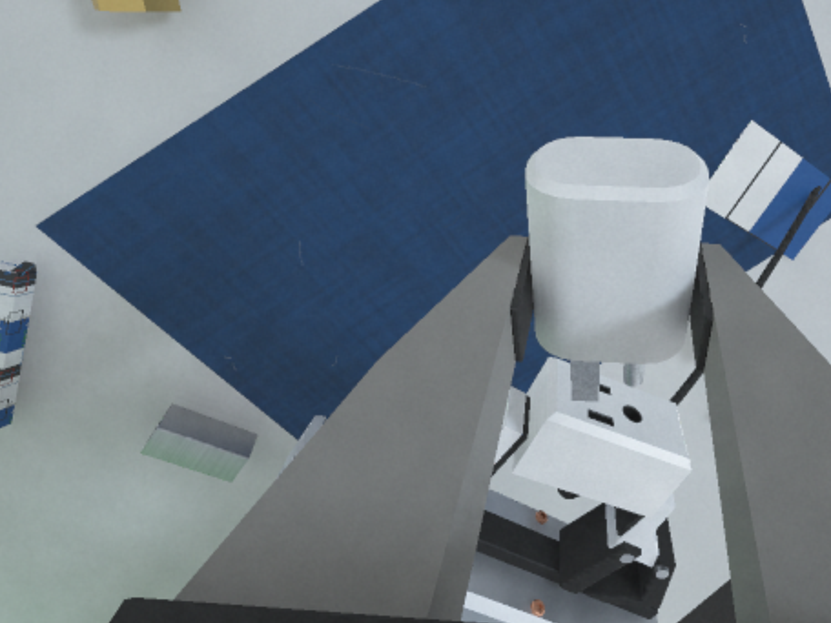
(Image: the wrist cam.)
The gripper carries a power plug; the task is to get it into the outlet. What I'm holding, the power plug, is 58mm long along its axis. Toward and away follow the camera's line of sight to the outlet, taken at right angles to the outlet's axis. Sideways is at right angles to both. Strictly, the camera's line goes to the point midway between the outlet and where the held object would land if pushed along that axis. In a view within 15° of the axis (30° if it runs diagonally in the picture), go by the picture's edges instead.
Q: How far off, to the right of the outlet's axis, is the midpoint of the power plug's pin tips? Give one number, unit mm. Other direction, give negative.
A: -5.6
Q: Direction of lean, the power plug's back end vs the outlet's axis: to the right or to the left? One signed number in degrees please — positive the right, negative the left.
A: -21
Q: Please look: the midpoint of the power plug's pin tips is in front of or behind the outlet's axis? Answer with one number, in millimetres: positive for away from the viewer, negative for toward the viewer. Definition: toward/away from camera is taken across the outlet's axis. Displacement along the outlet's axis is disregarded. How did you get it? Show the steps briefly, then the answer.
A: Leading end at [608, 379], outlet at [615, 407]
Gap along the axis ≈ 24.5 mm
Pushed straight in, it lands at [562, 445]
Its miss has a component of 61.8 px toward the viewer
Scale that way ≈ 2.32 px/mm
Offset = 61.8 / 2.32 = 26.6 mm
Answer: -26.6
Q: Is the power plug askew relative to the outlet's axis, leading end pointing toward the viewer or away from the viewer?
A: Away
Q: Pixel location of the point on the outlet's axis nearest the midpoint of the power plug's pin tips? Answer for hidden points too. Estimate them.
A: [657, 348]
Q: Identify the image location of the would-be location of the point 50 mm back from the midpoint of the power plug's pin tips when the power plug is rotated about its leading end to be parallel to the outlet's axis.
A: [725, 208]
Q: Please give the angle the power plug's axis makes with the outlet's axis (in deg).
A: 28 deg
